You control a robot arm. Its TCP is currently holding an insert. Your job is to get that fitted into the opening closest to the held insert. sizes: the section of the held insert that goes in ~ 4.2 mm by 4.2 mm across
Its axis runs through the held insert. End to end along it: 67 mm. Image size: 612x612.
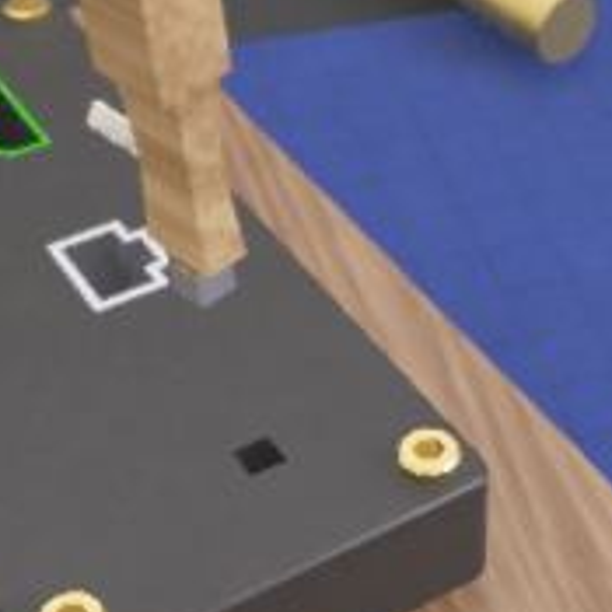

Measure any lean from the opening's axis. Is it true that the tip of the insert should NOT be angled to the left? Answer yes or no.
no
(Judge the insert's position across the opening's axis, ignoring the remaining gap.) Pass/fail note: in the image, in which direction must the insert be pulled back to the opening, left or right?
Right
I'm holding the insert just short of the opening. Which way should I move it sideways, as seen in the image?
Right.
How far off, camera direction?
3.4 mm too close to the camera.
